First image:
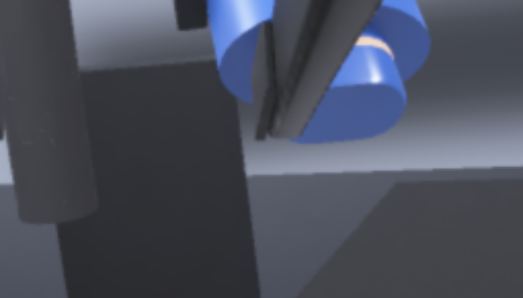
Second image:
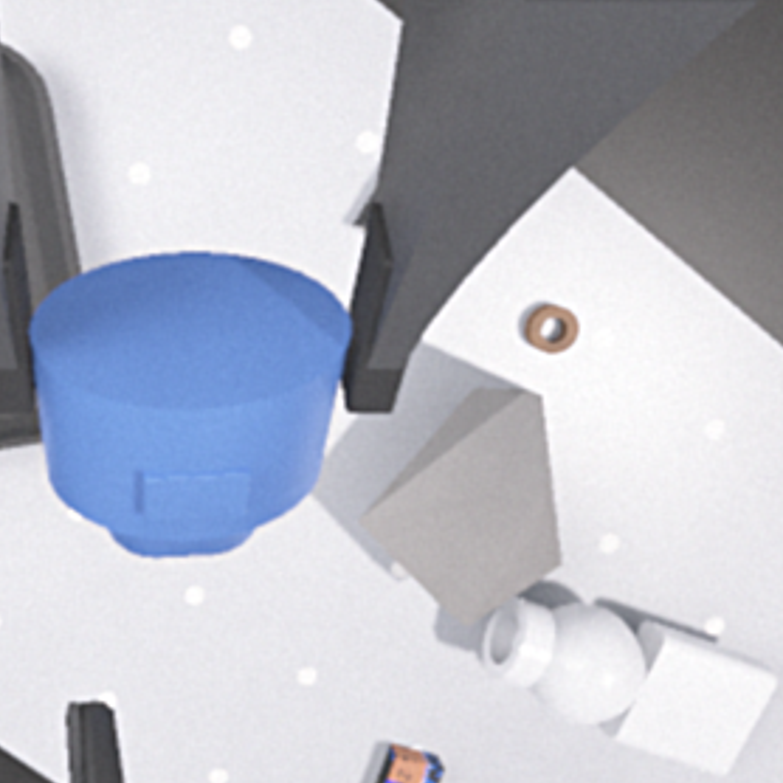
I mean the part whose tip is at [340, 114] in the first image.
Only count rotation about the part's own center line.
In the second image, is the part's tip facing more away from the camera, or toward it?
away
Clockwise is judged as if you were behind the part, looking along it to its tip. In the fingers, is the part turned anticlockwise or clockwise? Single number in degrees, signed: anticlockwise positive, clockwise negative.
4
